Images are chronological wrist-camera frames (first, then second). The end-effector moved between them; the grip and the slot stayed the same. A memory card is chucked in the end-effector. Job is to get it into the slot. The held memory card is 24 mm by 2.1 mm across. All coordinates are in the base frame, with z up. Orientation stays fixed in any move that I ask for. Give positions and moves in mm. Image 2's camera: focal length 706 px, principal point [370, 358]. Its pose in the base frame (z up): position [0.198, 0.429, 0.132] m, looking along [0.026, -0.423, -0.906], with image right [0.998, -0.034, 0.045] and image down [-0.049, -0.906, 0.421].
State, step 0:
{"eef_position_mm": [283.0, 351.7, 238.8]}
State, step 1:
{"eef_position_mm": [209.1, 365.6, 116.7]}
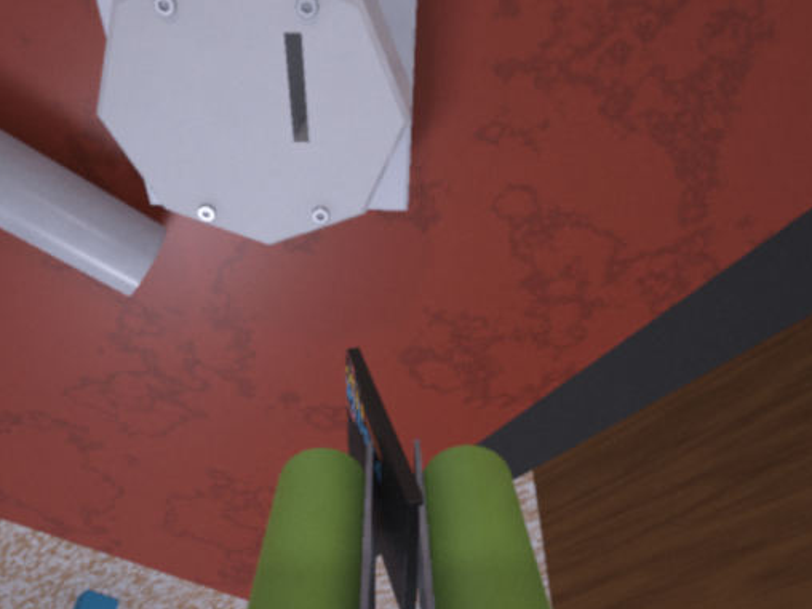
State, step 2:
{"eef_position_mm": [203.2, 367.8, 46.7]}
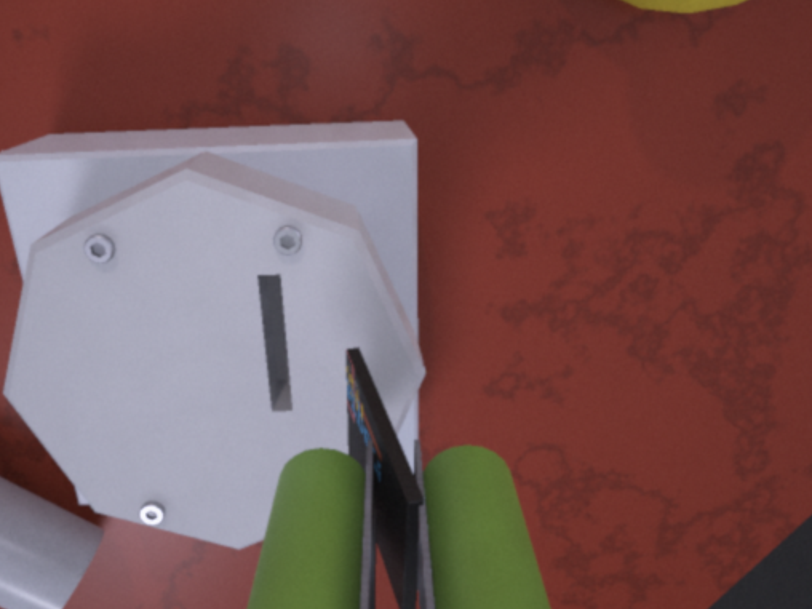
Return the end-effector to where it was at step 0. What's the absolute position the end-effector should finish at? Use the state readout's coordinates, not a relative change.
[283.0, 351.7, 238.8]
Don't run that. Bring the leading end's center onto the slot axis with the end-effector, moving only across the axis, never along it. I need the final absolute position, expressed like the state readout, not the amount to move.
[190.4, 375.0, 46.7]
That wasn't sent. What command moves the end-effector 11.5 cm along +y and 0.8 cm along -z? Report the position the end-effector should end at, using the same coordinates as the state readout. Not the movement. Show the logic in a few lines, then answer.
Now at [203.2, 367.8, 46.7]
Move by [0.0, 115.0, -8.0]
x: 203.2 + 0.0 = 203.2
y: 367.8 + 115.0 = 482.8
z: 46.7 - 8.0 = 38.7
Final answer: [203.2, 482.8, 38.7]
